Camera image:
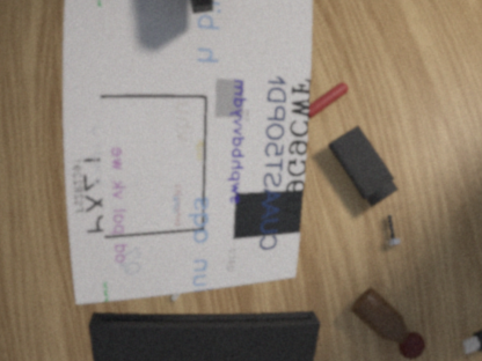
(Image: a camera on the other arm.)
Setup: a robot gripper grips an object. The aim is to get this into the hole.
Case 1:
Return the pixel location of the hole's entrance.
(205, 319)
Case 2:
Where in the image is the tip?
(193, 291)
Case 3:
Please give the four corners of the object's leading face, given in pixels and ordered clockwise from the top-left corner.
(82, 302), (288, 276), (290, 278), (82, 304)
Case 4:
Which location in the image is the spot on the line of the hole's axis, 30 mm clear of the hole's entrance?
(208, 206)
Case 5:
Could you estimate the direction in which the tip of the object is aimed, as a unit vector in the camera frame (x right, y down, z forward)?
[-0.02, 0.96, 0.29]
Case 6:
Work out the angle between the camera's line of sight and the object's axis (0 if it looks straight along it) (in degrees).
63.3°
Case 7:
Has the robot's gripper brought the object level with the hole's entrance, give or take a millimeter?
no
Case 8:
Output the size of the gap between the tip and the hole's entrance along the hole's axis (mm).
11 mm
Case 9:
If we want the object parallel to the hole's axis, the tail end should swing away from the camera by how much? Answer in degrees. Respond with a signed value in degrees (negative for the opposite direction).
-0.4
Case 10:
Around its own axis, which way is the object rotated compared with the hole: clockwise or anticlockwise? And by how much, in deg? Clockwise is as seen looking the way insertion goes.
anticlockwise, 15.9°
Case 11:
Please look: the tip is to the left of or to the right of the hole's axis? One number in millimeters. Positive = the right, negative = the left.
-3
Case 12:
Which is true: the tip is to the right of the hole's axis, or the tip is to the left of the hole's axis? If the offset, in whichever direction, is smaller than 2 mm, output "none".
left
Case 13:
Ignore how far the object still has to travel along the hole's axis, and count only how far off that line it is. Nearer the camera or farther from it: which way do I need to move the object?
Farther from it.
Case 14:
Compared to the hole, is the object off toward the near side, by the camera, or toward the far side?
Toward the near side, 6 mm.
